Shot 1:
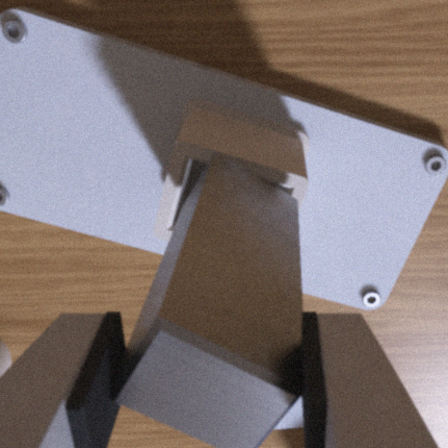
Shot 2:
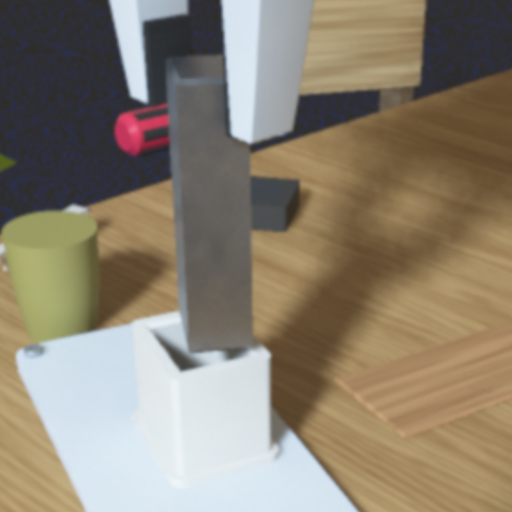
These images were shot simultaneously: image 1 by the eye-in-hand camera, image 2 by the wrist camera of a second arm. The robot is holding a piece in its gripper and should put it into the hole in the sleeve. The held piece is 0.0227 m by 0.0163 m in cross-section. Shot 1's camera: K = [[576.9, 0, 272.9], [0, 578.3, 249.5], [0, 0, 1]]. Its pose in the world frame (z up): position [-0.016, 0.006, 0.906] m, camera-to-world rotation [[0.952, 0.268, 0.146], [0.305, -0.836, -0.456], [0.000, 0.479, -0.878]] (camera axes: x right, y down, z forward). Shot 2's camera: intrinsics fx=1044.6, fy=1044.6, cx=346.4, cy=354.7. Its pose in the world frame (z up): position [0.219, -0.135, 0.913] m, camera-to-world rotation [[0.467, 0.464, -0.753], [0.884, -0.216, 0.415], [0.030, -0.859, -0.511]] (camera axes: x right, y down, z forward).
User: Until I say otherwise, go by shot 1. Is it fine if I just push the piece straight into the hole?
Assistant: Not yet. Twist the piece 14 degrees counterclockwise, as seen from its tail end. Shift the piece 2.4 mm left and 3.4 mm away from the camera. Then guide it straight in.
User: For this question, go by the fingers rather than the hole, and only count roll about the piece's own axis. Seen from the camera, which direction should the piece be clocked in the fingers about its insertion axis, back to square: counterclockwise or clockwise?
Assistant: counterclockwise
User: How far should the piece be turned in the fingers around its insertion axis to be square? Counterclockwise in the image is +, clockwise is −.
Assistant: 31°
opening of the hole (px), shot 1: (229, 208)
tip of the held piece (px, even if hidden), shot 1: (240, 201)
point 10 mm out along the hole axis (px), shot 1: (226, 226)
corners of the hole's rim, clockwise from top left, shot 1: (188, 159), (289, 189), (266, 254), (171, 227)
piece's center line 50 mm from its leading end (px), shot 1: (219, 318)
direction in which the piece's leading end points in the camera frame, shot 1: [0.02, -0.46, 0.89]
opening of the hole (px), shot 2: (199, 339)
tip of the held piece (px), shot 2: (215, 332)
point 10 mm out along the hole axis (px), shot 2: (198, 305)
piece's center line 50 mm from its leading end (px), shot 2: (208, 147)
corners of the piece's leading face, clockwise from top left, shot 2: (183, 317), (235, 312), (248, 348), (193, 353)
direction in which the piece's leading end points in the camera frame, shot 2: [-0.03, 0.87, 0.49]
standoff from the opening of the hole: 2.1 mm
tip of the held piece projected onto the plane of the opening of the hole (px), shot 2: (215, 339)
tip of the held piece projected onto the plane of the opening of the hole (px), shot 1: (240, 197)
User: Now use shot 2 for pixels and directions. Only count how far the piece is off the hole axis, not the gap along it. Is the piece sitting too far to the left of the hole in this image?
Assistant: No
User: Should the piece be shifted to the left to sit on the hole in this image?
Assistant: Yes
